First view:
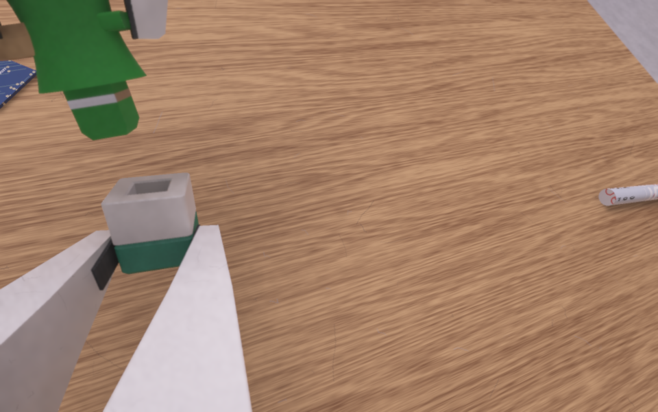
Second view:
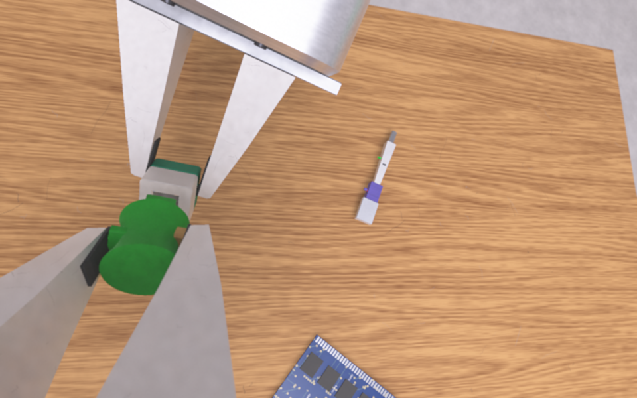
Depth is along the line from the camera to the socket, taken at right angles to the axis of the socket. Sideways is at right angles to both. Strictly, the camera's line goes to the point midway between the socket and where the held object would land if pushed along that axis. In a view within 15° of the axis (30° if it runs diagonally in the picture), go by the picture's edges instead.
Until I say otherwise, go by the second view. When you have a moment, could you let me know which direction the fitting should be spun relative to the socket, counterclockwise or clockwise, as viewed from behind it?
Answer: Counterclockwise
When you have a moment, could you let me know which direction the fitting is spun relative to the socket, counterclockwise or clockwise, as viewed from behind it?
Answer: Clockwise
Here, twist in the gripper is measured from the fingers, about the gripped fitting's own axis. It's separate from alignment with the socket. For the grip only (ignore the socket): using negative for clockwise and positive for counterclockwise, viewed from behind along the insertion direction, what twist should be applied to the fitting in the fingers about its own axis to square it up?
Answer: 20°
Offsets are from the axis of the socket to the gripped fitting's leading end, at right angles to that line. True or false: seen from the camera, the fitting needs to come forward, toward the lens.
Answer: False
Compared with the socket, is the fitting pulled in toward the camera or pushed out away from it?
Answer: Pulled in
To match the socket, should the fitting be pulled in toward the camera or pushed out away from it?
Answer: Pushed out
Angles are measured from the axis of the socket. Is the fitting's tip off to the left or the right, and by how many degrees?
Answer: The left, 7°
